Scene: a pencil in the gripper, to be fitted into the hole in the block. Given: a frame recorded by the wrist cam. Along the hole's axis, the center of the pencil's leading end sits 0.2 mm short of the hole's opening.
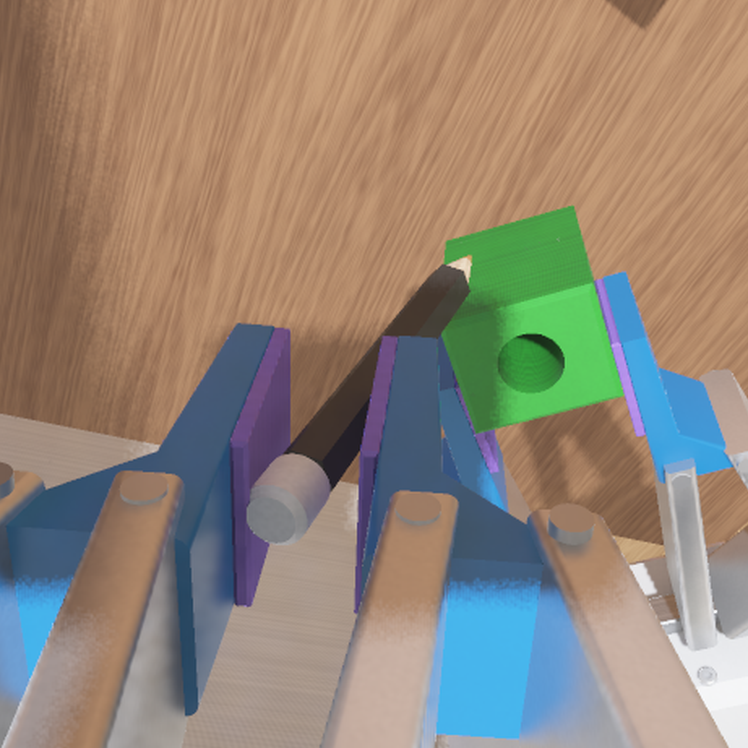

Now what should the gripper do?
Tilt the pencil's tail end 13.8° right, pivoting on its leading end. Move the pencil 1.12 cm right and 2.35 cm to the far side. Then slide it straight in.
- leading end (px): x=469, y=257
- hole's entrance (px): x=531, y=363
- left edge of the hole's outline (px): x=497, y=364
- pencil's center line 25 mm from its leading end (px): x=432, y=306
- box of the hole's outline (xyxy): [497, 333, 564, 393]
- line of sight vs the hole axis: 27.4°
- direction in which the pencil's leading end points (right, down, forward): [0.25, -0.38, 0.89]
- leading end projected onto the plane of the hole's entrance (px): x=469, y=256
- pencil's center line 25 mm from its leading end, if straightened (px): x=467, y=311
